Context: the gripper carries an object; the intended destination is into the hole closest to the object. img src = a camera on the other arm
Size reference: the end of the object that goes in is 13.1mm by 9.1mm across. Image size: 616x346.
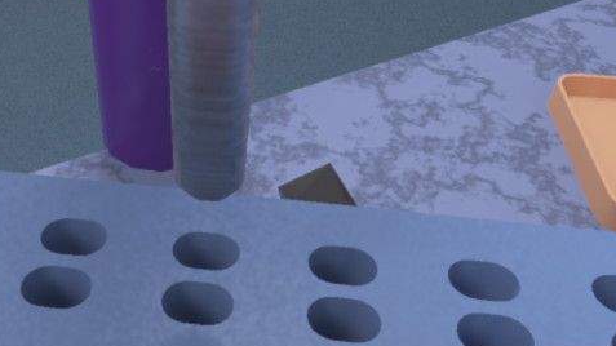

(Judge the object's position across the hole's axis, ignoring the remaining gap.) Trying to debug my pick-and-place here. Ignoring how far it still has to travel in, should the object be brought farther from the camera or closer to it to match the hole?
Closer
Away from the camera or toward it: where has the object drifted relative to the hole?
Away from it
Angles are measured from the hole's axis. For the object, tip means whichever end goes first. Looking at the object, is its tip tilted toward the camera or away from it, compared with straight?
away
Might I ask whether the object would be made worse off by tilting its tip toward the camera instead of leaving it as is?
No
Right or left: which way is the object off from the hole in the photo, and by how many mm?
Right, 1.4 mm
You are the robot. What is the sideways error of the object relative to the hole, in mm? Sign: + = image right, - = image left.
+1.4 mm
